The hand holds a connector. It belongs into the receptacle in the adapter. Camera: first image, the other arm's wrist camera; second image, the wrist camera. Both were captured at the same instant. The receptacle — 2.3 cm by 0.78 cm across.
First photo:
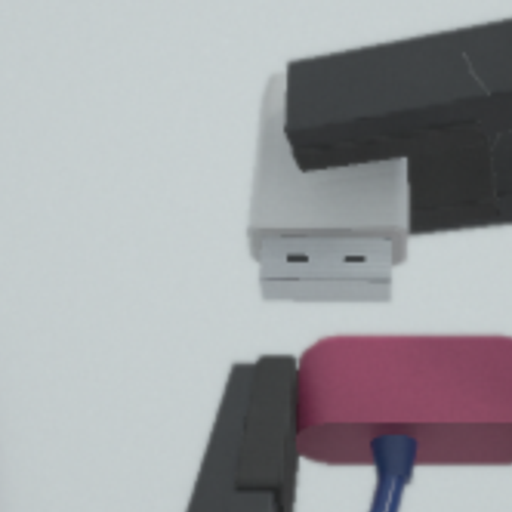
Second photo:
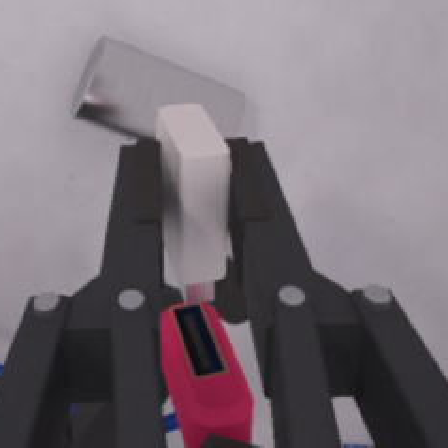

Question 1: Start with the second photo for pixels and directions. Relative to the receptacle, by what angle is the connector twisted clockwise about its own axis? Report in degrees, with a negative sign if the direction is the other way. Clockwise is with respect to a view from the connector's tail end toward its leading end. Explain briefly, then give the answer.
Across its leading end, its midline runs from [174, 275] to [200, 271]
Matched to the receptacle, that would run from [174, 275] to [200, 271]
So it's rolled about 0°
Final answer: 0
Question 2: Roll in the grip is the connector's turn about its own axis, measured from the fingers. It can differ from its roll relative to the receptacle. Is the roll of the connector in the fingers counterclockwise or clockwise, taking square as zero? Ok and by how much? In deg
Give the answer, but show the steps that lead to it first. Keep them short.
Across its leading end, its midline runs from [174, 275] to [200, 271]
Square in the fingers, that would run from [174, 273] to [201, 273]
So it's rolled about 13° counterclockwise
Final answer: 13 degrees counterclockwise
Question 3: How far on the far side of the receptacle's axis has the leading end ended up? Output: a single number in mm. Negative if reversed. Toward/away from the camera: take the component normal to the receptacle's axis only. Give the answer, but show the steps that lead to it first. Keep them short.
The second photo: leading end at [187, 273], receptacle at [197, 338]
The first photo: leading end at [325, 291], receptacle at [392, 351]
Let g be the gap along the axis, d the offset away from the second photo's camera, and s the offset to the right in the second photo
s ≈ -2.9 mm
In the second photo it looks 16.0 mm out along the axis: 0.7 g + 0.72 d + 0.01 s = 16.0
In the first photo it looks 10.3 mm out along the axis: 0.89 g - 0.12 d - 0.44 s = 10.3
Solving: g = 11.6 mm, d = 11.0 mm
Final answer: 11.0
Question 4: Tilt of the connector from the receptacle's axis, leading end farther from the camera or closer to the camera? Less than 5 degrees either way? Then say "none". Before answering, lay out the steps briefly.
If it were straight, the connector would be seen about 49° from end-on
It's seen about 48° from end-on
Its tail end leans 49 - 48 = 1° closer to the camera, so its leading end points farther from the camera
Final answer: none
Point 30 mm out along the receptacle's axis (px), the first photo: [390, 202]
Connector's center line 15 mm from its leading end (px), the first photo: [329, 220]
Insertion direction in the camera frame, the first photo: [0.00, 0.79, -0.62]
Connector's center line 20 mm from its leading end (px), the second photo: [189, 213]
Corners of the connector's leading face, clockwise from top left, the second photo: [164, 248], [189, 244], [213, 301], [185, 306]
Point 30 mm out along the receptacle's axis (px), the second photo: [198, 245]
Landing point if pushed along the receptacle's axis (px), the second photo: [187, 306]
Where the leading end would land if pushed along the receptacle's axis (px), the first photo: [324, 352]
